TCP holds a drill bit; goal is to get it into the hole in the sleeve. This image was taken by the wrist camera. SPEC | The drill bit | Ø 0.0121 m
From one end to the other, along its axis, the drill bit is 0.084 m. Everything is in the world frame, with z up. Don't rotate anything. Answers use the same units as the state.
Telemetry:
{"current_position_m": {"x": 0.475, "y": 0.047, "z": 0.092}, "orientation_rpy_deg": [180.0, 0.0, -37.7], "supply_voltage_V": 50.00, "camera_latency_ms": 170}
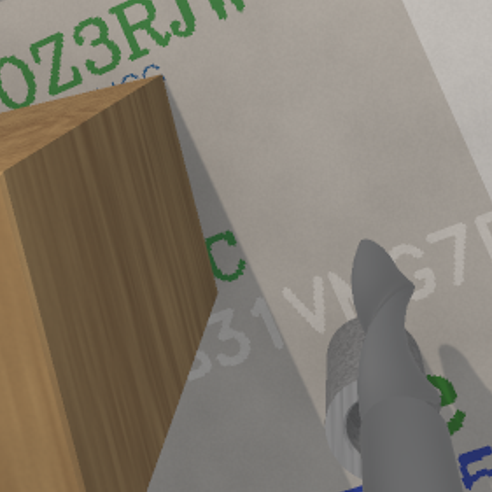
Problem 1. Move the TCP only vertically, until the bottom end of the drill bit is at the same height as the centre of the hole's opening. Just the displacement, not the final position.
{"x": 0.000, "y": 0.000, "z": -0.006}
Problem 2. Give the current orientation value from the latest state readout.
[180.0, 0.0, -37.7]
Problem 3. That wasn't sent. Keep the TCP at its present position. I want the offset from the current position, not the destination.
{"x": 0.000, "y": 0.000, "z": 0.000}
